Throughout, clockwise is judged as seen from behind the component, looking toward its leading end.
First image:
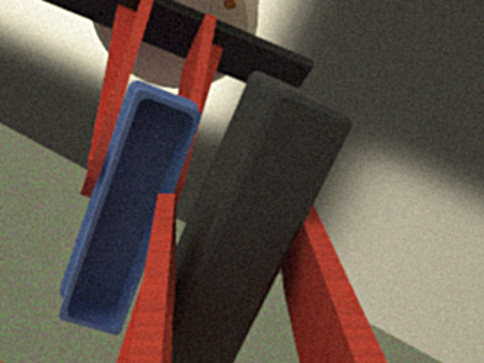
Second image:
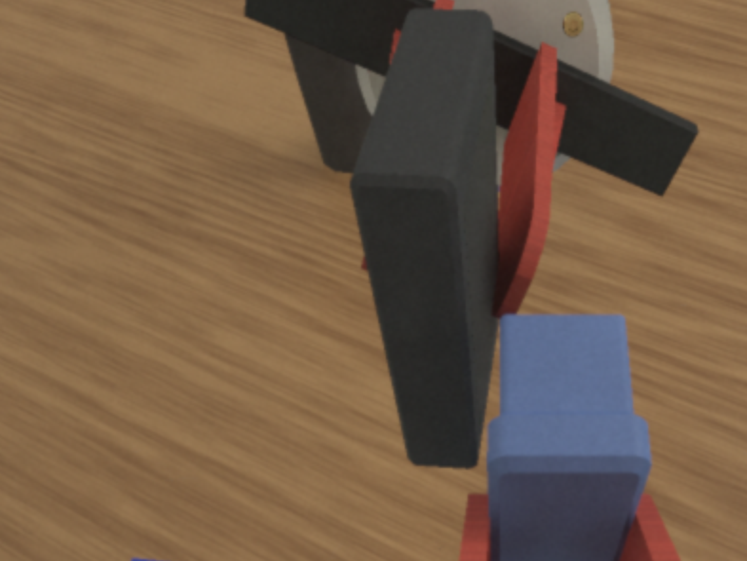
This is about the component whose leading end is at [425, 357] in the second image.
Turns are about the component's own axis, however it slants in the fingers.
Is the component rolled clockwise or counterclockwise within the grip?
Clockwise

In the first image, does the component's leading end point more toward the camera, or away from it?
Away
